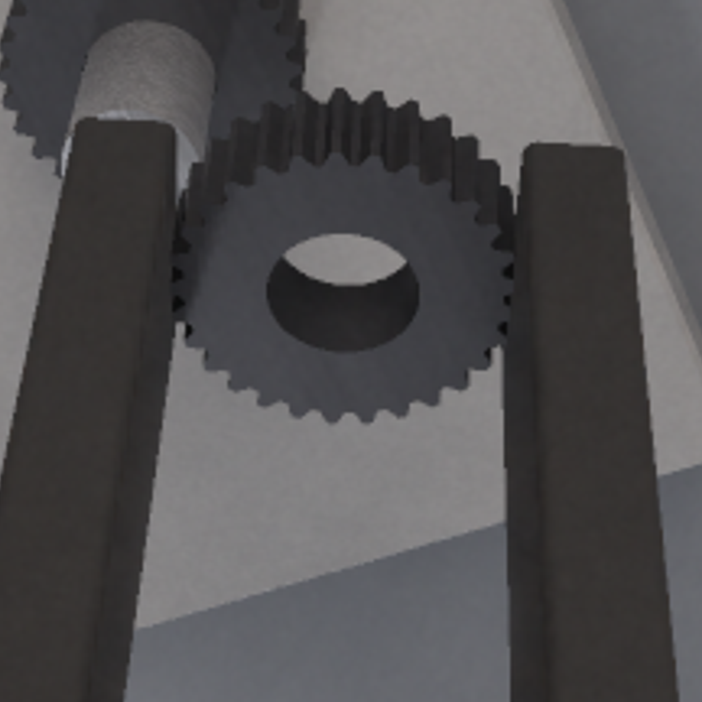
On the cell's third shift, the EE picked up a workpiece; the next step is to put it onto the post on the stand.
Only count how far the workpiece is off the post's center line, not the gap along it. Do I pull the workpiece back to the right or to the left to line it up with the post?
left

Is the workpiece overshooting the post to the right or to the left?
right

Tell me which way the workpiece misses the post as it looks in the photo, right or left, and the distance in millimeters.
Right, 17 millimeters

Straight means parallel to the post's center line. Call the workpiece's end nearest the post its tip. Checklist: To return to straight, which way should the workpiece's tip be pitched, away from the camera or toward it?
The tip should be pitched 5.0° away from the camera.

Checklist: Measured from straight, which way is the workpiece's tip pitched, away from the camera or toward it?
The tip is pitched 5.0° toward the camera.

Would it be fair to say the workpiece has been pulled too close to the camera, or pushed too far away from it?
pulled

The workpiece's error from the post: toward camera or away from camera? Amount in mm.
Toward camera, 2 mm.
